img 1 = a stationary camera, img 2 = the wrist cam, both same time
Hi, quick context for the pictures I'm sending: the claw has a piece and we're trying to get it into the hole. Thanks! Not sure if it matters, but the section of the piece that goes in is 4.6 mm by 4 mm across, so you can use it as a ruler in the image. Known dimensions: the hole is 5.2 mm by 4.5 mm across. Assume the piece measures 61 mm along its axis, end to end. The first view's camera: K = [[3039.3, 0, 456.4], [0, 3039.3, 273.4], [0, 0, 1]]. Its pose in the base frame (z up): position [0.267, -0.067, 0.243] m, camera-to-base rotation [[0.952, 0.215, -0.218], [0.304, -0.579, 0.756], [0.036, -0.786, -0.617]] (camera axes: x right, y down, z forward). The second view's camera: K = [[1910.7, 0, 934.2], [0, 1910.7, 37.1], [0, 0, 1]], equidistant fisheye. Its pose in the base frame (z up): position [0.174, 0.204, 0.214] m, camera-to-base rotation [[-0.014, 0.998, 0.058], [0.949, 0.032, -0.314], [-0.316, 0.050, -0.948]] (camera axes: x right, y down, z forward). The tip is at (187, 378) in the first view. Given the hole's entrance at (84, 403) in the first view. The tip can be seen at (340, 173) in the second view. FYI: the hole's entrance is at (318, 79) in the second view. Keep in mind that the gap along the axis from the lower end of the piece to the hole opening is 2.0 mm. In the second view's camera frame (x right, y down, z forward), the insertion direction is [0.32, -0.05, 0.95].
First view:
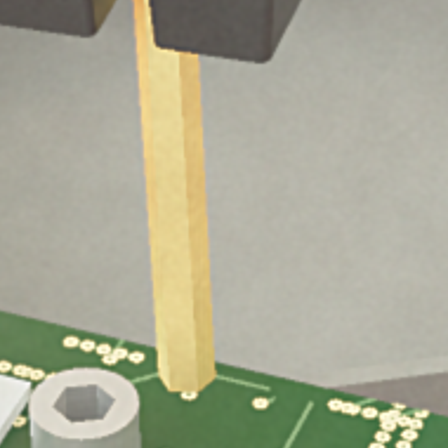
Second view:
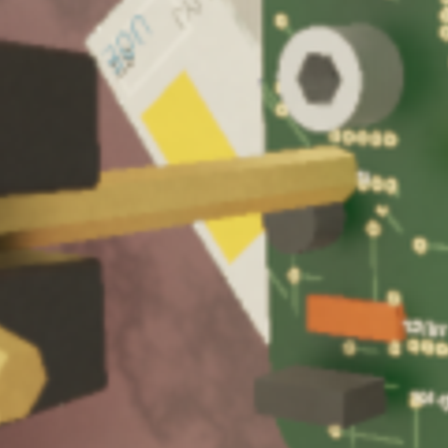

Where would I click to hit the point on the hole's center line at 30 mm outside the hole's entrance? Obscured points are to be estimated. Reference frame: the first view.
(68, 99)
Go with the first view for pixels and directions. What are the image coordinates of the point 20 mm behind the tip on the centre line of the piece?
(175, 176)
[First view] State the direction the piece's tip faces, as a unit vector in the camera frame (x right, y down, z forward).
[-0.01, 0.80, 0.60]
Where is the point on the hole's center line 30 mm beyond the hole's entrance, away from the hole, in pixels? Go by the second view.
(77, 107)
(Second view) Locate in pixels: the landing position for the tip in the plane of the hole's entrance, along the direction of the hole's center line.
(353, 170)
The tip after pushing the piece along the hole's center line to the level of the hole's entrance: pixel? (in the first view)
(187, 397)
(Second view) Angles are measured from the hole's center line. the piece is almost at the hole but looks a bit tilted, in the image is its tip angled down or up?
its tip is angled down.
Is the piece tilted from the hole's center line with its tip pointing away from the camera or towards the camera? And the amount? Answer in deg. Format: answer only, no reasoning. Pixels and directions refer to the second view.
1° away
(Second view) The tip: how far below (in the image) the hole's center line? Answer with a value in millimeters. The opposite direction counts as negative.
8
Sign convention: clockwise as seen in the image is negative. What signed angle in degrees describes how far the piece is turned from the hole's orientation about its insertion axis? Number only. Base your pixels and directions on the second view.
-16
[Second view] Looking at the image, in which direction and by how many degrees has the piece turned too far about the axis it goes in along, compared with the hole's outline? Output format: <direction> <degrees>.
clockwise 16
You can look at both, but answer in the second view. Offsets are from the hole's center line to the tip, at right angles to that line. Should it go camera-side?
No.
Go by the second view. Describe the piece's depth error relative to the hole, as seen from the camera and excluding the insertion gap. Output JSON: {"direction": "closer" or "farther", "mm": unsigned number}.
{"direction": "closer", "mm": 2}
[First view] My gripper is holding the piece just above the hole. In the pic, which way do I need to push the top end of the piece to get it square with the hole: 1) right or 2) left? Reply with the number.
1
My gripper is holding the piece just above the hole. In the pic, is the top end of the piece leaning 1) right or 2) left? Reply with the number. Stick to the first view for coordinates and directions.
2
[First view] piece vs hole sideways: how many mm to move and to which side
8 mm, left
